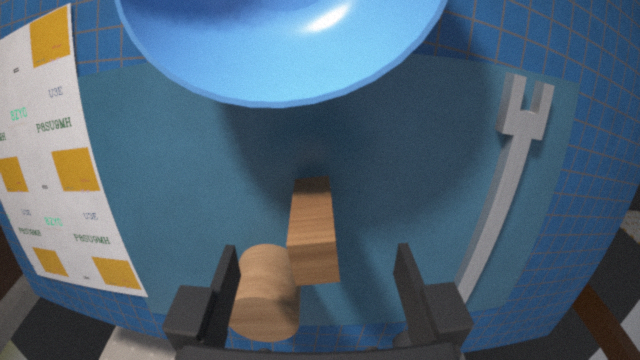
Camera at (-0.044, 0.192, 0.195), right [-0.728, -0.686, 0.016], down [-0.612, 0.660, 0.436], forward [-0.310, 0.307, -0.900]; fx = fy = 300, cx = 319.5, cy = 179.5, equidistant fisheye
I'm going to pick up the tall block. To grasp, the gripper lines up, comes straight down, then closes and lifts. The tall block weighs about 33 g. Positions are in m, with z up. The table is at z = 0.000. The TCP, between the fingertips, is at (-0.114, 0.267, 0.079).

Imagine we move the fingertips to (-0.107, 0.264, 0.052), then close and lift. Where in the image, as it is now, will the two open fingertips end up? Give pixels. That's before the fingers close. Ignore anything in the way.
(240, 220) and (381, 219)

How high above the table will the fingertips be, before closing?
0.052 m

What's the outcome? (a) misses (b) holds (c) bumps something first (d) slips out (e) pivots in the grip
b

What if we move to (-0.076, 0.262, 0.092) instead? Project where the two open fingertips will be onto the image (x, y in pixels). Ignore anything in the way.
(172, 226) and (356, 228)

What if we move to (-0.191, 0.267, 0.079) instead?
(341, 322) and (461, 311)

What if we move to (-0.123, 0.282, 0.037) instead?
(248, 237) and (371, 236)

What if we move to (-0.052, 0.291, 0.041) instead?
(154, 185) and (280, 184)
